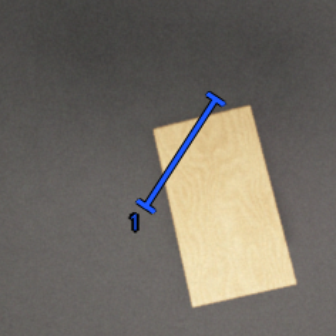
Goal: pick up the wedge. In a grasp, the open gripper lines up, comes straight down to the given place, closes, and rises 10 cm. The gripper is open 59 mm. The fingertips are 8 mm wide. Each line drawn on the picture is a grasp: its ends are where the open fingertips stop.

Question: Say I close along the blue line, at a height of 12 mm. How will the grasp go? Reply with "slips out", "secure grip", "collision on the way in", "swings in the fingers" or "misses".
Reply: slips out
